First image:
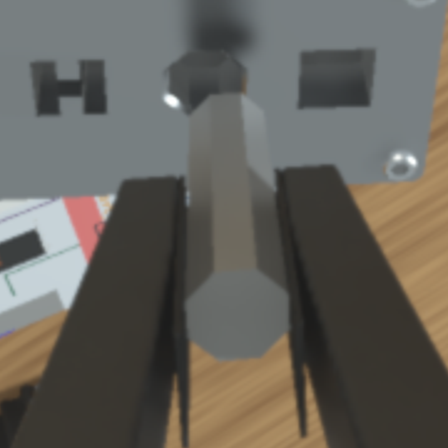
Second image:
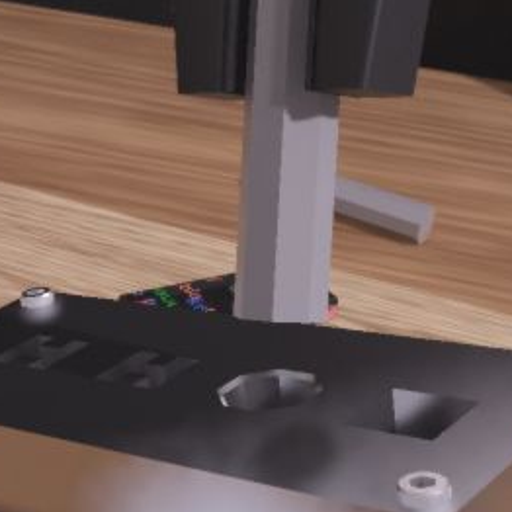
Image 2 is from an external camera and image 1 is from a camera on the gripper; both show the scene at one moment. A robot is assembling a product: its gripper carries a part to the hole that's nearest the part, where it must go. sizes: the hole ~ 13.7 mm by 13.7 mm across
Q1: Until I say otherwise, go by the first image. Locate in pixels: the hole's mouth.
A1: [205, 83]

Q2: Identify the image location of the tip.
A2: [227, 128]

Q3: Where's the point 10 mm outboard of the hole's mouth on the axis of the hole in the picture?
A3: [206, 120]

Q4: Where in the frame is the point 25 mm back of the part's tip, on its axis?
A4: [231, 193]

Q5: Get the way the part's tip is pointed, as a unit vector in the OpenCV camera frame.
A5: [-0.12, -0.29, 0.95]

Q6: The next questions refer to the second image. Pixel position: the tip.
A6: [279, 318]

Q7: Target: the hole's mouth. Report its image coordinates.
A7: [268, 389]

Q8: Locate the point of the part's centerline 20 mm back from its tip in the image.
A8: [286, 186]

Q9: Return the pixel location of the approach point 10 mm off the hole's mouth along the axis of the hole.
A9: [261, 330]

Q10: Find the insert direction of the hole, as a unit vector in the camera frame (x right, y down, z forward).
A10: [0.18, 0.93, 0.32]

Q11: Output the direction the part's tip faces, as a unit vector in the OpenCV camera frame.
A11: [-0.04, 1.00, 0.09]

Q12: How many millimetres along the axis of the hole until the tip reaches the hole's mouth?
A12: 12.3 mm

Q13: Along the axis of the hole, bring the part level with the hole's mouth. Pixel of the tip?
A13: [288, 392]

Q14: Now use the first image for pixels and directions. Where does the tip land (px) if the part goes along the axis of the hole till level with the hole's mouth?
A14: [224, 83]

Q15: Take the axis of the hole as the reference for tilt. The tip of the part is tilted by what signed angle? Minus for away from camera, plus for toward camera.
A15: -19°

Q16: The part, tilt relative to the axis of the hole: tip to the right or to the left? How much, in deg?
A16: 0°

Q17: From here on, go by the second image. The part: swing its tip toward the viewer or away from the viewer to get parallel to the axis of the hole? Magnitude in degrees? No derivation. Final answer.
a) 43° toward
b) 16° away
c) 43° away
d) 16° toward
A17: b

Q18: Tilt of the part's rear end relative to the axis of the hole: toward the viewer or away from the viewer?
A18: away
